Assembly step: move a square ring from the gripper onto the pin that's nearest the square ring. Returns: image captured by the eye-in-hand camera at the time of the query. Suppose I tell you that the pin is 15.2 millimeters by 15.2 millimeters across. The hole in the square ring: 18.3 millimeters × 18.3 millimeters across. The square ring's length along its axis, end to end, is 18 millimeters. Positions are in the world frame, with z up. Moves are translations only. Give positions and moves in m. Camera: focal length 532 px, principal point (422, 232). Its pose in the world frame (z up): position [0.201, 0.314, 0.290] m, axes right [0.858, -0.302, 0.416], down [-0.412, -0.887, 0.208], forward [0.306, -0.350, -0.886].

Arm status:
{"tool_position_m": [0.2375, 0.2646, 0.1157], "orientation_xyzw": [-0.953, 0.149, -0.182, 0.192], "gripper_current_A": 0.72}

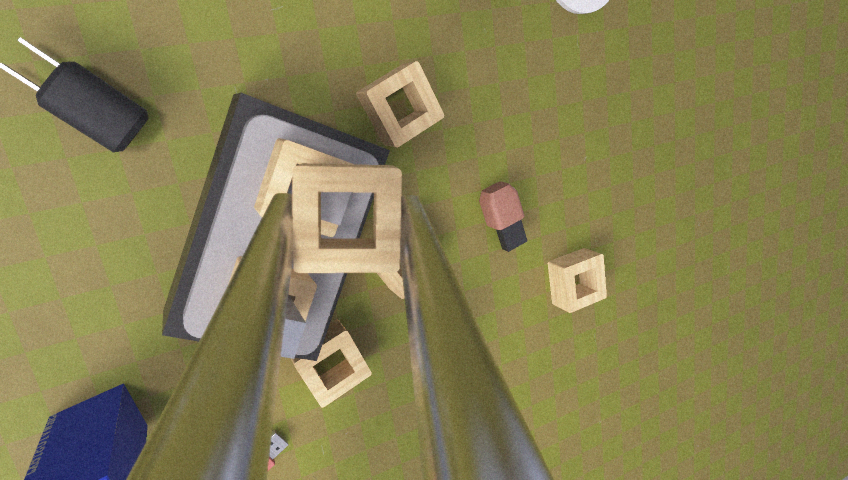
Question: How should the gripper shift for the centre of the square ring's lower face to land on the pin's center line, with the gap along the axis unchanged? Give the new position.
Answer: [0.2361, 0.2665, 0.1157]
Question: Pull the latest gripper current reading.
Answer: 0.72 A
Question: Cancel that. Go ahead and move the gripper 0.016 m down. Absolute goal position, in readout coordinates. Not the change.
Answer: [0.2375, 0.2646, 0.0997]
